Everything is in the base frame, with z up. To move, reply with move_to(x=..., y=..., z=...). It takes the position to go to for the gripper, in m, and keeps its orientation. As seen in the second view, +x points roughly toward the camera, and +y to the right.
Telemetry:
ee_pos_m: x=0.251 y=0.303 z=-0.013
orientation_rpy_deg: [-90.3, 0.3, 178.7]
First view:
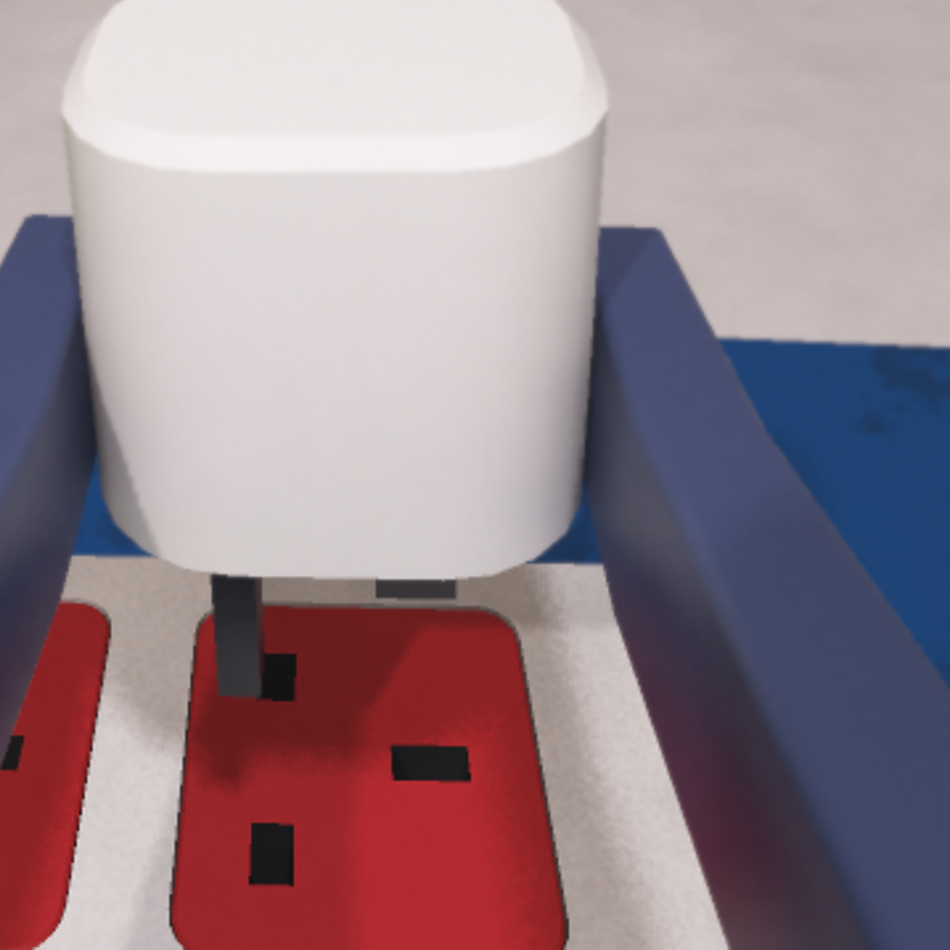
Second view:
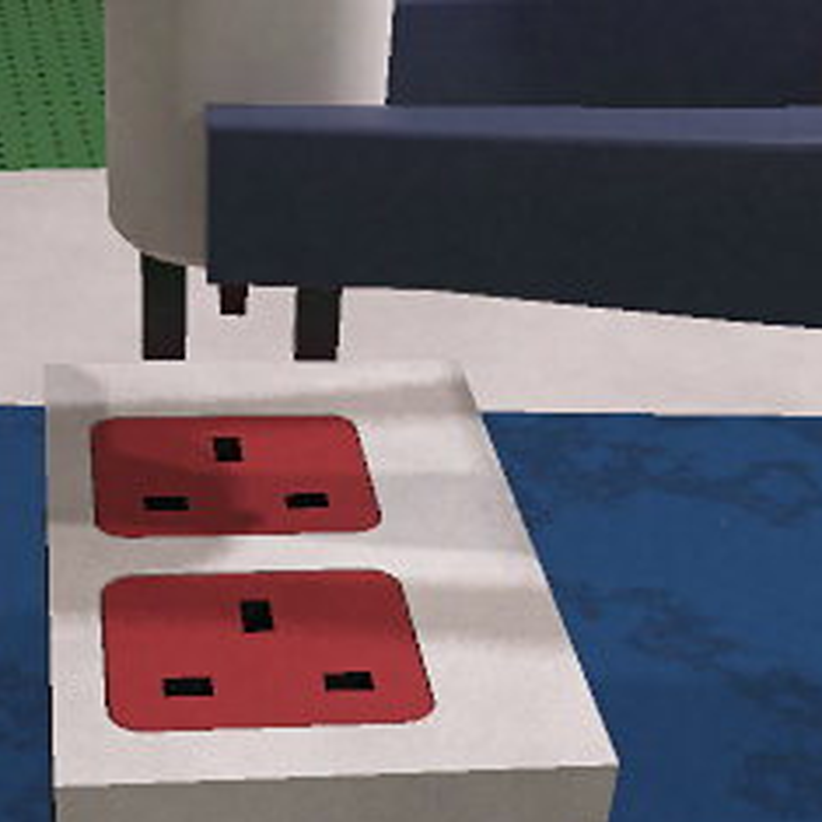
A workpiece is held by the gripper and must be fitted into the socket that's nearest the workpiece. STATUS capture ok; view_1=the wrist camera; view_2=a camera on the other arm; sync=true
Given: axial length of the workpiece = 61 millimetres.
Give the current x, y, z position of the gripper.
x=0.251 y=0.303 z=-0.013

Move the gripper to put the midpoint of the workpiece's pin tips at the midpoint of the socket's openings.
move_to(x=0.249, y=0.303, z=-0.038)
